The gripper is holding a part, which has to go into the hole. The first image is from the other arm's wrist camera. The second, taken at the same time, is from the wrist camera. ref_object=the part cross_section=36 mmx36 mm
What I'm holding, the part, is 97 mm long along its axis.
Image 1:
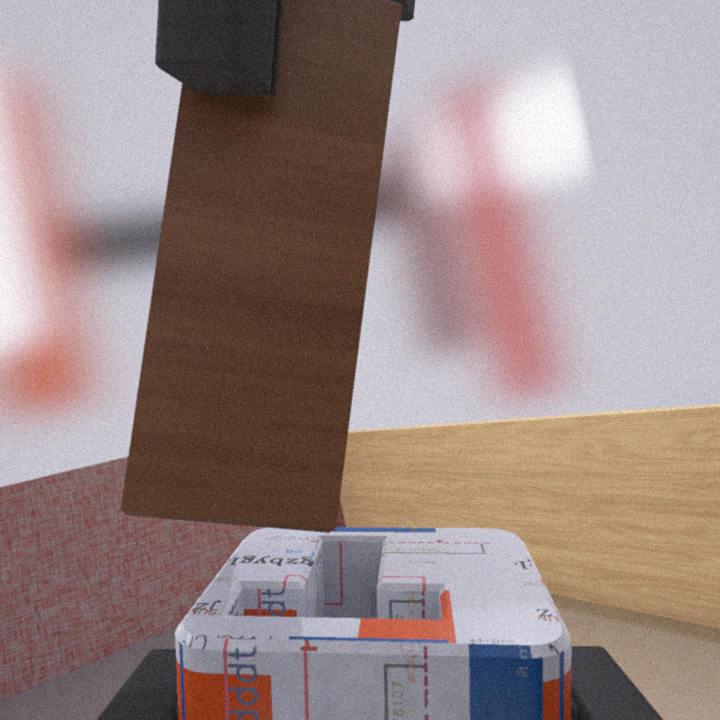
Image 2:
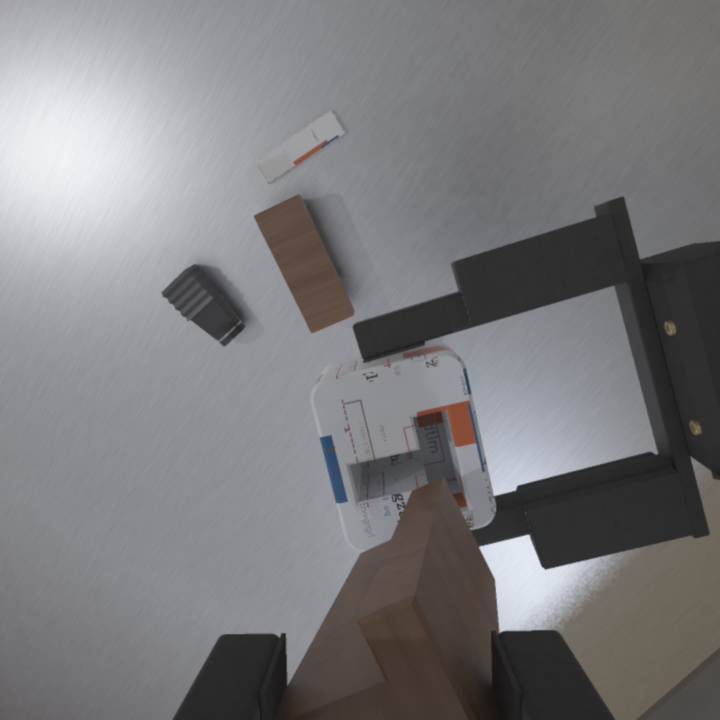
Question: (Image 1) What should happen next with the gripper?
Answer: Tilt the part's rear end 9 degrees left and 6 degrees closer to the camera, pivoting on its tip. Twist it 14 degrees clockwise, as seen from its rear end. Move the part 21 mm right and 6 mm closer to the camera. Then guide it straight in.
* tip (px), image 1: (233, 504)
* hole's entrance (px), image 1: (343, 570)
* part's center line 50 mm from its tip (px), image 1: (267, 255)
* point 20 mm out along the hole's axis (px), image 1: (341, 468)
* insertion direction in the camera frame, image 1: [0.02, 1.00, 0.07]
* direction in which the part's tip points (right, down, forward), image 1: [-0.12, 0.99, -0.05]
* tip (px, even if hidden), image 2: (418, 548)
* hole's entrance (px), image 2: (406, 473)
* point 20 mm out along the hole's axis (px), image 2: (408, 493)
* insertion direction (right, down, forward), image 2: [0.03, -0.13, 0.99]
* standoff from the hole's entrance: 13 mm
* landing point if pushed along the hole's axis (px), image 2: (416, 533)
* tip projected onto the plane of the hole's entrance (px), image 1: (236, 566)
